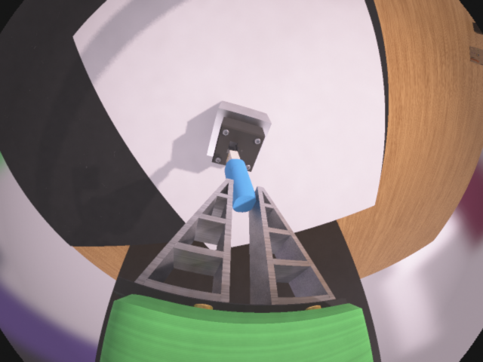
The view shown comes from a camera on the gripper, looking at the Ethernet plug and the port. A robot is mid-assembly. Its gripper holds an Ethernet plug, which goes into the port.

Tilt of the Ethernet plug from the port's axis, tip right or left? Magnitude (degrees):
left, 11.3°
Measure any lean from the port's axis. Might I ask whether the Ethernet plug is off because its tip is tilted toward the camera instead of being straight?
Yes
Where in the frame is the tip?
(231, 156)
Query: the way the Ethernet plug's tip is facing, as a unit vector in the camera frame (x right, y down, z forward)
[-0.19, -0.65, 0.74]
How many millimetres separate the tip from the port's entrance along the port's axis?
13.7 mm
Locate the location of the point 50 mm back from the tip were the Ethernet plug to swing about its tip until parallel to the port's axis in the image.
(227, 198)
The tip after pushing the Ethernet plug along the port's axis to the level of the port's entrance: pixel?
(232, 149)
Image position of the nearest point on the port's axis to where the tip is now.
(231, 155)
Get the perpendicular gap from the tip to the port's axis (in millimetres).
1.0 mm
